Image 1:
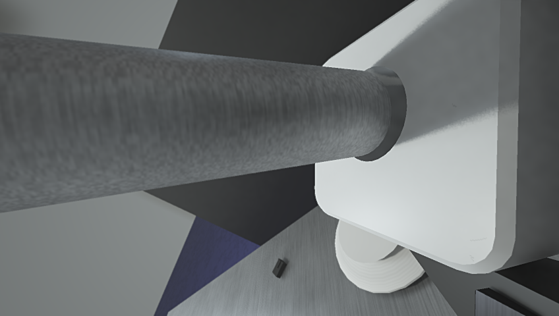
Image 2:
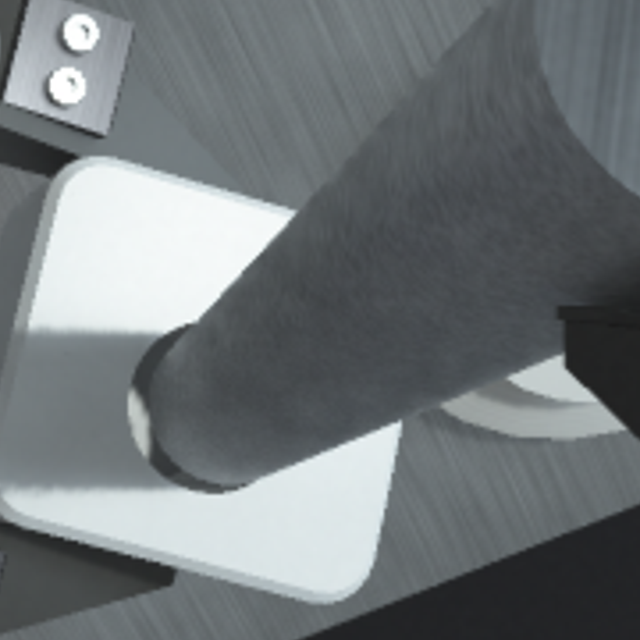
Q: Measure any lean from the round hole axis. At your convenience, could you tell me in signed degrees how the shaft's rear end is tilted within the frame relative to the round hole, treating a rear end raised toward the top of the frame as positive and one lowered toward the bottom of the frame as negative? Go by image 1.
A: -5°
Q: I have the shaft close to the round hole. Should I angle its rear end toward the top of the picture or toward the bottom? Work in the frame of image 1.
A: Top
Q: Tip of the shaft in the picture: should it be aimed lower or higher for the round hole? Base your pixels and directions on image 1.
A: lower
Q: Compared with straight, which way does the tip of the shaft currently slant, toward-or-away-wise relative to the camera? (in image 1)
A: Away from the camera
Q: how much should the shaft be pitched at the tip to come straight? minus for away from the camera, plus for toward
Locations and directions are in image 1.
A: +11°
